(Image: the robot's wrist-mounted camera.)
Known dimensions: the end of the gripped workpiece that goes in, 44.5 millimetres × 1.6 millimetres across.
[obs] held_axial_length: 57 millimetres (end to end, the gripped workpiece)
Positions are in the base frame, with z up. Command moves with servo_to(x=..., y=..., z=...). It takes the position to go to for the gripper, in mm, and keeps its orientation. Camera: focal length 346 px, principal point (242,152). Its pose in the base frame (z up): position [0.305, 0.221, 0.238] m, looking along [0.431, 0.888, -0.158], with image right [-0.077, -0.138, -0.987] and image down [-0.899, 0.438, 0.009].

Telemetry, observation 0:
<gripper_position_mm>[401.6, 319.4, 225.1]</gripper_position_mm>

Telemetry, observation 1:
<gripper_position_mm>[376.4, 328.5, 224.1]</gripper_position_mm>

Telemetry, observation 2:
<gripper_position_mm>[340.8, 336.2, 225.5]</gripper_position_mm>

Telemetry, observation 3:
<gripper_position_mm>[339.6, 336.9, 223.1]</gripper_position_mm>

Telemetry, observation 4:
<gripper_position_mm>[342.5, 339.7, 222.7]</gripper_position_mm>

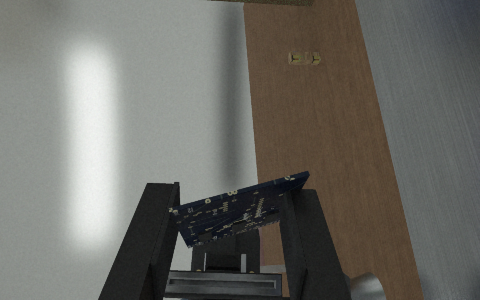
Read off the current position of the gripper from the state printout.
[342.5, 339.7, 222.7]
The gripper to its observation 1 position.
servo_to(x=376.4, y=328.5, z=224.1)
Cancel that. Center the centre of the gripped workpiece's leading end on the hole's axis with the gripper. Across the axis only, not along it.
servo_to(x=321.8, y=340.4, z=230.1)
